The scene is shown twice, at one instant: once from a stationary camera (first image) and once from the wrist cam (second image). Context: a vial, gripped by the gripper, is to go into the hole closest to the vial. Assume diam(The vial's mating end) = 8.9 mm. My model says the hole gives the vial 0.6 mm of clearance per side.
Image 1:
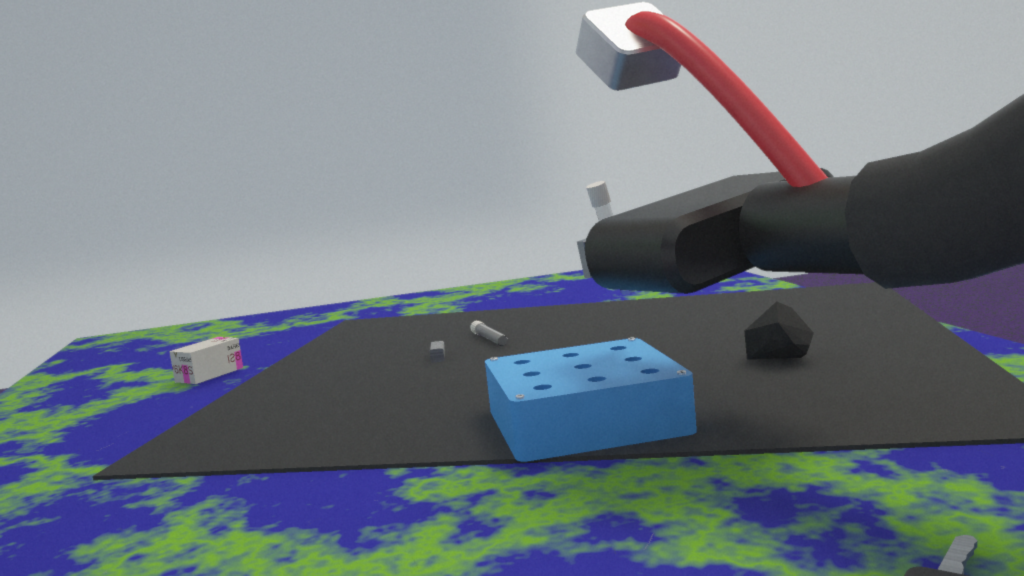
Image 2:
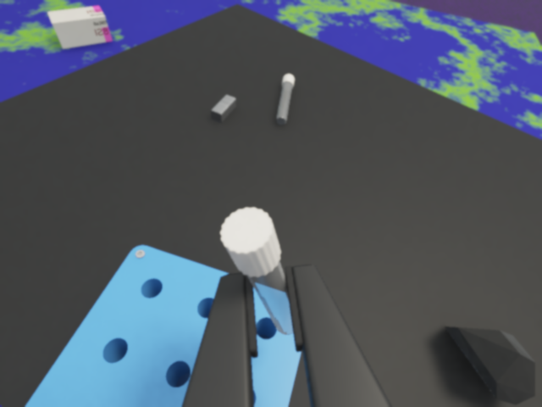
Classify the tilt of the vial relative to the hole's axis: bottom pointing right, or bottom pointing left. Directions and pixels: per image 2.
right
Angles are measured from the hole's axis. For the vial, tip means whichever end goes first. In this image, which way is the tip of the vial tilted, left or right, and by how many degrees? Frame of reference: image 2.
Right, 13.5 degrees
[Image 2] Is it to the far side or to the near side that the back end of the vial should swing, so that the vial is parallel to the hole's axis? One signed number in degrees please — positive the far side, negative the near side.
+4.9
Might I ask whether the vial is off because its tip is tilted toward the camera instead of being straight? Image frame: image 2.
No
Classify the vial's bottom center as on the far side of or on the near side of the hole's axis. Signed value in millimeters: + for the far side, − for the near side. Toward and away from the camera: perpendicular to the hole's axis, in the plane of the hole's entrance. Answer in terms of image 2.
-6
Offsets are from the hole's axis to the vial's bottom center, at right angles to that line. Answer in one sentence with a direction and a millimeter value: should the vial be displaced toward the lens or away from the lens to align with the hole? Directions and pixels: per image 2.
It should be displaced 6 mm away from the lens.
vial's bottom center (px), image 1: [628, 291]
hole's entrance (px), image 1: [618, 348]
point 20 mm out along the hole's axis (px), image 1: [615, 315]
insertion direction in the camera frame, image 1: [0.10, 0.98, 0.16]
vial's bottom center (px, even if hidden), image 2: [287, 322]
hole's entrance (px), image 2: [266, 328]
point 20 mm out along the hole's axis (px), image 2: [269, 314]
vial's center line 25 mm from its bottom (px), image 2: [276, 299]
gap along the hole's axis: 34 mm
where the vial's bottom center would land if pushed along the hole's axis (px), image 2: [278, 346]
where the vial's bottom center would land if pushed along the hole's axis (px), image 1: [633, 348]
